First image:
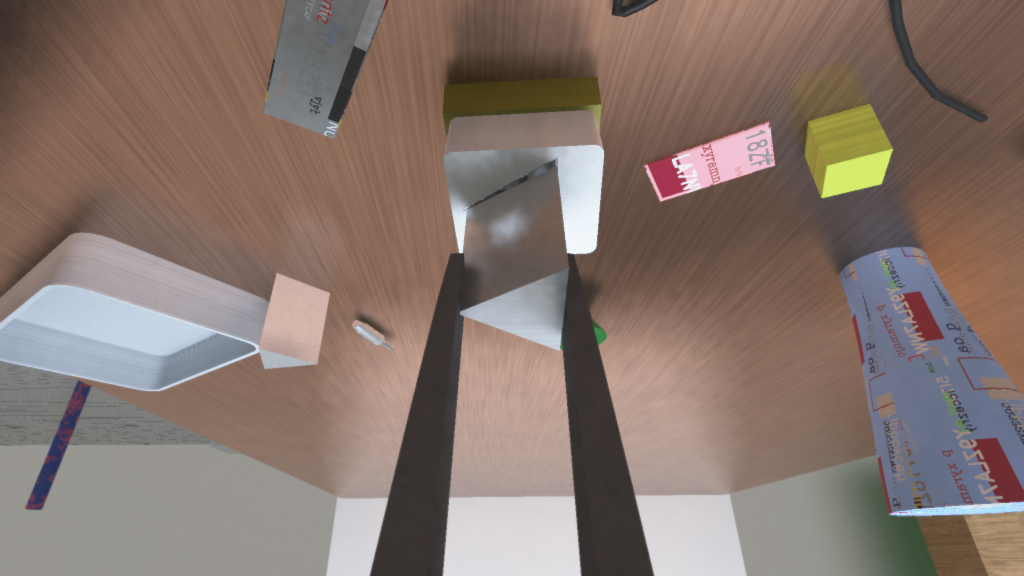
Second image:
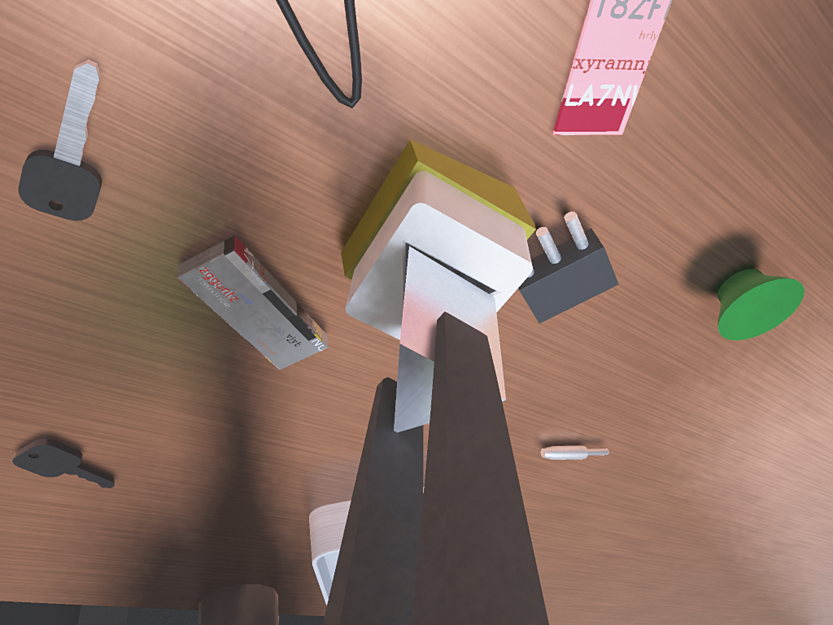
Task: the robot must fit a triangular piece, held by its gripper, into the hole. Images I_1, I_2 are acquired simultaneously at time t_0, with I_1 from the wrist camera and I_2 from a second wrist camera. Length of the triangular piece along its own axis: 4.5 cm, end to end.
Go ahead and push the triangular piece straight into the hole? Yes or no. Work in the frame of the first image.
No. Roll the triangular piece 3° counterclockwise, as seen from its tail end. Then push it straight in.
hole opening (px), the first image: x=525, y=207
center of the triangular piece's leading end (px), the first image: x=524, y=209
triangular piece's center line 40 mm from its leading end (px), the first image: x=527, y=298
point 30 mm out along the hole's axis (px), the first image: x=527, y=269
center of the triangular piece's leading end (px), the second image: x=435, y=292
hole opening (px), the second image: x=435, y=290
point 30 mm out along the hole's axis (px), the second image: x=434, y=351
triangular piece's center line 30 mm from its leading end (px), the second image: x=434, y=355
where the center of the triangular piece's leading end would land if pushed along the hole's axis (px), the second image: x=435, y=290
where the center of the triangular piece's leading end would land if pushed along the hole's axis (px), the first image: x=524, y=207
